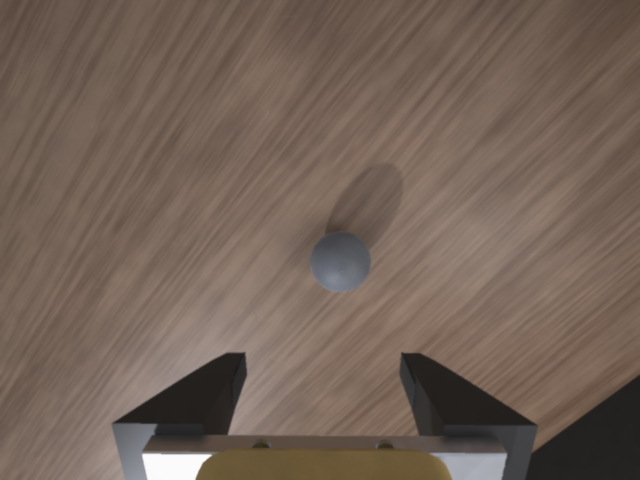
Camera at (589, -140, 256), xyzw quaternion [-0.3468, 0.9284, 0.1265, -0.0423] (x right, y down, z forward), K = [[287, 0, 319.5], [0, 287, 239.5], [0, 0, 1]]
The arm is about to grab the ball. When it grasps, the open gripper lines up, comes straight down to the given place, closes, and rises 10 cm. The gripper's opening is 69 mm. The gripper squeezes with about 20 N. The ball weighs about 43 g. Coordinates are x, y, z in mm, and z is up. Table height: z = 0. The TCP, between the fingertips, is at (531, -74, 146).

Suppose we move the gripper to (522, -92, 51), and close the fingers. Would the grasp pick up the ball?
No

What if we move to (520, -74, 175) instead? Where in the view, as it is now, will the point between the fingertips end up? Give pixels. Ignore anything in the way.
(346, 434)

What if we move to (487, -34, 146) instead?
(336, 463)

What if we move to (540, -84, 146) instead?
(322, 338)

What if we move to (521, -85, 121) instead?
(351, 328)
